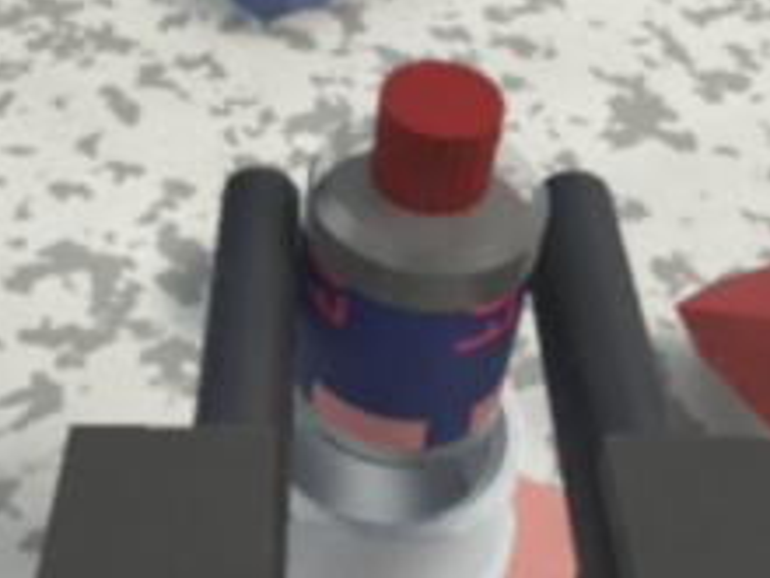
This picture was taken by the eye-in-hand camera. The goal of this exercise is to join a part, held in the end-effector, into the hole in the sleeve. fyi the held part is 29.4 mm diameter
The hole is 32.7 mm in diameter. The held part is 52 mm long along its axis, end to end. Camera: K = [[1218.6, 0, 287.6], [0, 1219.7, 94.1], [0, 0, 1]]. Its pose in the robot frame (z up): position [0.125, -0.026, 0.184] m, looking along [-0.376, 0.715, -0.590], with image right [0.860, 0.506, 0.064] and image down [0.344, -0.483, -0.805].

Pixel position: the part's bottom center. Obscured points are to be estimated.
(393, 387)

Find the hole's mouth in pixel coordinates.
(379, 415)

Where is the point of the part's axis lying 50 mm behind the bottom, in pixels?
(439, 113)

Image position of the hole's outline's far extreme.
(393, 332)

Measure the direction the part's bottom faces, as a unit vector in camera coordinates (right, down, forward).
[-0.05, 0.78, 0.62]

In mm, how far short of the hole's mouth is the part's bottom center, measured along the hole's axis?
4.3 mm

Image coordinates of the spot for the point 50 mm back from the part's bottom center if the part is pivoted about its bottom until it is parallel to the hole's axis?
(442, 104)

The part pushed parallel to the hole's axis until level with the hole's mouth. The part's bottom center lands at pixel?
(389, 407)

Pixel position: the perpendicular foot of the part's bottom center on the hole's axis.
(382, 395)

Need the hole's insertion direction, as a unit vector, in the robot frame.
[0.00, 0.00, -1.00]

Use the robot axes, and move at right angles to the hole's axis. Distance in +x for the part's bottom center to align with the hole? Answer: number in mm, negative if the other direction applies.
-0.6

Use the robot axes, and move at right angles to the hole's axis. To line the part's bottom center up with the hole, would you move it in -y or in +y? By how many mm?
-y, 2.0 mm

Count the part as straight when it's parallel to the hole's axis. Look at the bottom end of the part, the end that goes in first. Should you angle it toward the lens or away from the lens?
toward

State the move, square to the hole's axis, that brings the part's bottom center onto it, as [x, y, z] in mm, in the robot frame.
[-0.6, -2.0, 0.0]

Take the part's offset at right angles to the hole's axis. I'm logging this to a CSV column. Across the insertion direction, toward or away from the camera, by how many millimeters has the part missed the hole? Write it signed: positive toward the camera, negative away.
-1.7

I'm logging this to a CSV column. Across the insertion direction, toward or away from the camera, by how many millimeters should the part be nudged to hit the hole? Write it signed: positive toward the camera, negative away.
1.7
